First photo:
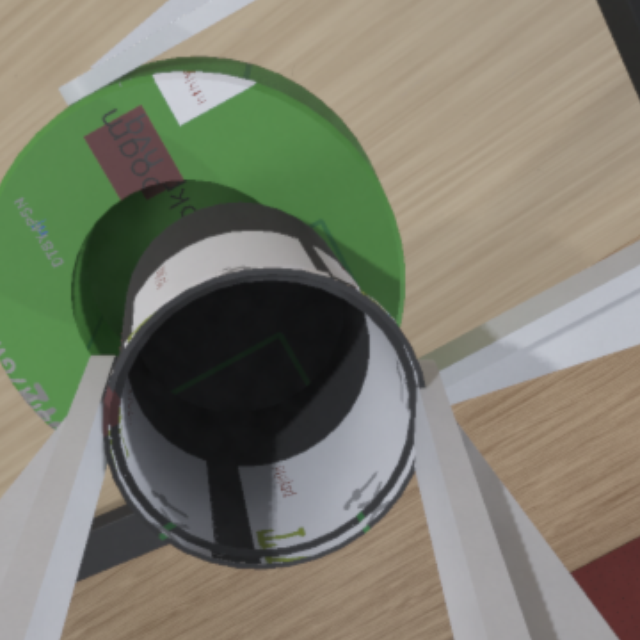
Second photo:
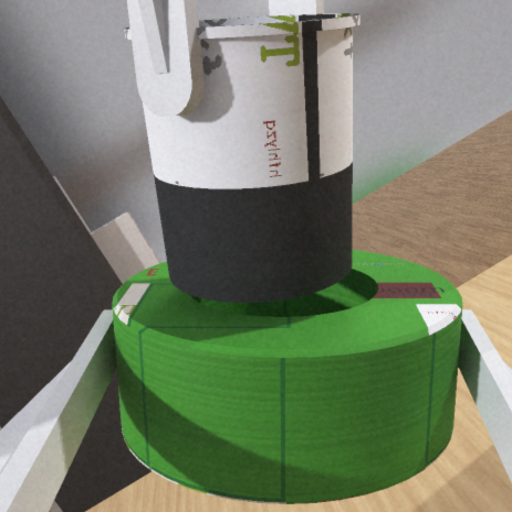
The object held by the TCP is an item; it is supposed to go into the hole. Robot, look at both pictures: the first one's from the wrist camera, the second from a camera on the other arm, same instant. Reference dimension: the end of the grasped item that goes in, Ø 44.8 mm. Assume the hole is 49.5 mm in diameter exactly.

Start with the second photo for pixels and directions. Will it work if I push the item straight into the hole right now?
No. Tilt the item's tail end 3° right and 5° to the far side, pivoting on its leading end. Move the item 5.5 mm right and 8.4 mm to the far side. Then slide it straight in.
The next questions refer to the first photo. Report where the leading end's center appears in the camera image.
(237, 311)
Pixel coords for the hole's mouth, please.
(190, 298)
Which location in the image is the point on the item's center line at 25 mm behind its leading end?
(249, 354)
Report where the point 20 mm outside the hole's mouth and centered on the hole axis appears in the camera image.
(183, 328)
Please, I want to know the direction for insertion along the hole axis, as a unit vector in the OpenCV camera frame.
[0.01, -0.31, 0.95]
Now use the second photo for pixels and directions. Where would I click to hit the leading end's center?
(261, 265)
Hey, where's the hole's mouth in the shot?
(282, 284)
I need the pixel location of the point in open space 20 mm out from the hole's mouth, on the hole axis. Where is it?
(282, 209)
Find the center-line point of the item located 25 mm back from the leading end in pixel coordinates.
(253, 165)
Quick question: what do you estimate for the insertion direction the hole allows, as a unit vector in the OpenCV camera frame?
[0.00, 0.96, 0.29]
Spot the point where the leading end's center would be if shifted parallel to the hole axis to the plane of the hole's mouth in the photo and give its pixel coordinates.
(261, 294)
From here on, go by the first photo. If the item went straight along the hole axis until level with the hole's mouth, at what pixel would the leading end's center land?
(239, 300)
